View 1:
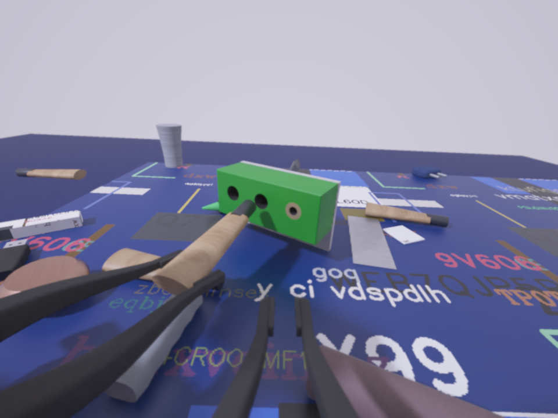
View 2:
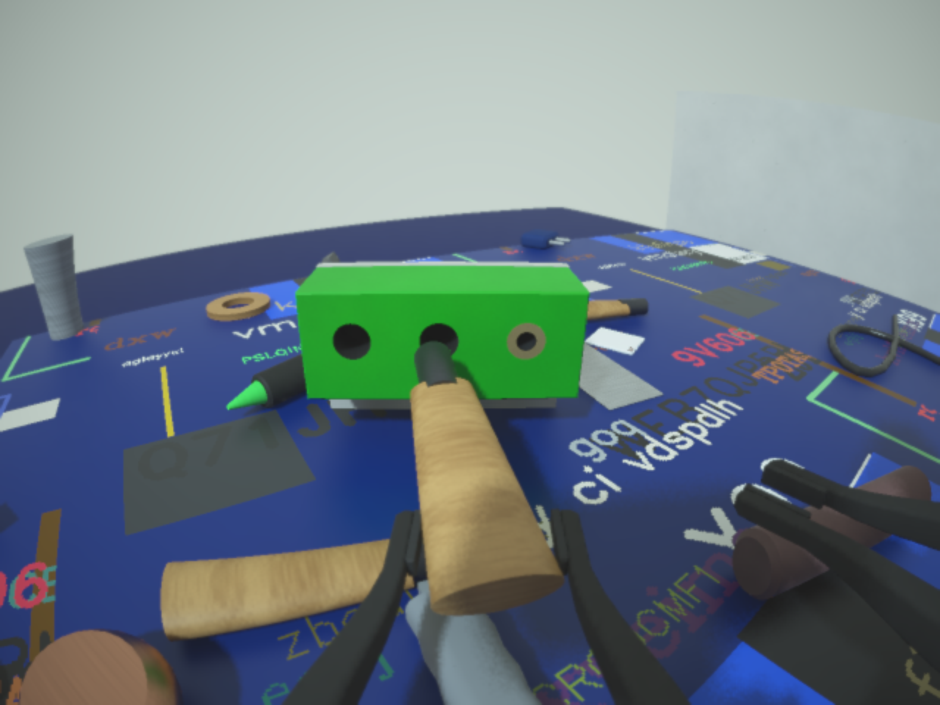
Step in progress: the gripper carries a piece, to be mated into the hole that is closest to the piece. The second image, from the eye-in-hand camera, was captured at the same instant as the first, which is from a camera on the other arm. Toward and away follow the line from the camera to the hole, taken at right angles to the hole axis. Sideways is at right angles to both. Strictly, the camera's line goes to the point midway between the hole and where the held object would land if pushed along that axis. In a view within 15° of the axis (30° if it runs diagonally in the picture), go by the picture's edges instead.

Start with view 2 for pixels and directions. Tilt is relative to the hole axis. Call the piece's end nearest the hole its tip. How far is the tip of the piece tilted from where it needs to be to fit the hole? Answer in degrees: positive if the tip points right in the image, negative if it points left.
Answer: -10°
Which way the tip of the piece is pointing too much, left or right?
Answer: It points too much to the left.
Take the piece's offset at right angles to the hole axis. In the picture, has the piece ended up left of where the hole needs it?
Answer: Yes
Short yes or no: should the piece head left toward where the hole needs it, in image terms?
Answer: No
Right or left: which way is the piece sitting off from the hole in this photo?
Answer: left
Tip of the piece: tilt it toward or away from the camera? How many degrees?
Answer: Away, 8°
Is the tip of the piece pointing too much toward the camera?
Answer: Yes
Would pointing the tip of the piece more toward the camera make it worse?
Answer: Yes
